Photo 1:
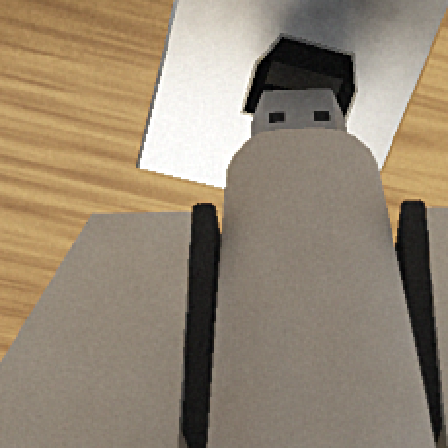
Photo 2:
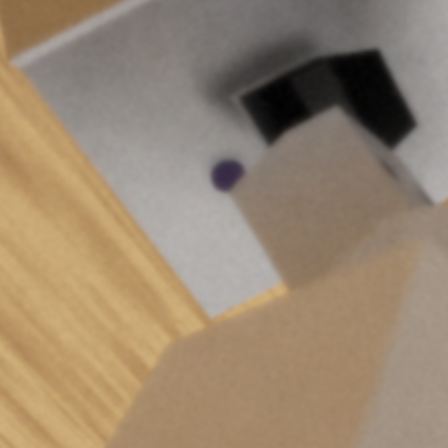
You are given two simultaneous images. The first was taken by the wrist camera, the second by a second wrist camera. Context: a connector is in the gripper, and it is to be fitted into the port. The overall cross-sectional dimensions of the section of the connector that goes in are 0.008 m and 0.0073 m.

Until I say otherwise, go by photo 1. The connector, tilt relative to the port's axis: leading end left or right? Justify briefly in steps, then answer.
Leading end at (298, 128)
30 mm back along its center line: (312, 337)
If it were straight, that would be at (291, 387)
The difference has a component of 19.2 px right
At about 16.09 px/mm, that's 19.2 / 16.09 = 1.2 mm
Its rear end leans asin(1.2 / 30) = 2° that way, so its leading end points left
=> left
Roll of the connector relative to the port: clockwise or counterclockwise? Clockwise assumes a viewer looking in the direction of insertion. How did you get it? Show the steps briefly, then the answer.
Across its leading end, its midline runs from (251, 129) to (345, 126)
Matched to the port, that would run from (252, 116) to (342, 139)
So it's rolled about 17° counterclockwise
=> counterclockwise
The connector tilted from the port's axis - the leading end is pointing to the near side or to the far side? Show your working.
Leading end at (298, 128)
30 mm back along its center line: (312, 337)
If it were straight, that would be at (291, 387)
The difference has a component of 47.0 px to the near side
At about 11.3 px/mm, that's 47.0 / 11.3 = 4.2 mm
Its rear end leans asin(4.2 / 30) = 8° that way, so its leading end points to the far side
=> far side
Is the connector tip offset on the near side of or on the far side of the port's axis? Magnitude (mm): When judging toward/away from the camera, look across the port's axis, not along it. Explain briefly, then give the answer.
Photo 1: leading end at (298, 128), port at (303, 85)
Photo 2: leading end at (320, 177), port at (335, 119)
Let g be the gap along the axis, d the offset away from photo 1's camera, and s the offset to the right in photo 1
s ≈ -0.4 mm
In photo 1 it looks 3.6 mm out along the axis: 0.51 g + 0.86 d = 3.6
In photo 2 it looks -2.0 mm across the axis (right is positive): -0.94 d + 0.34 s = -2.0
Solving: g = 3.7 mm, d = 2.0 mm
=> 2.0 mm to the far side
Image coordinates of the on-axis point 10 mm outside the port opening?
(302, 150)
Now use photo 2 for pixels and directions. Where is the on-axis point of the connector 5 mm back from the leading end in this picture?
(356, 228)
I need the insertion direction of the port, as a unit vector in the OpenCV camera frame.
[-0.32, -0.71, 0.63]
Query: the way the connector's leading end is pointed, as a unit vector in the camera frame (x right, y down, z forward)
[-0.44, -0.63, 0.63]
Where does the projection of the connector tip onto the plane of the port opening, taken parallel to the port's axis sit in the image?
(304, 136)
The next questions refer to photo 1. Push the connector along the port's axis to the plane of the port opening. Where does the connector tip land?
(298, 104)
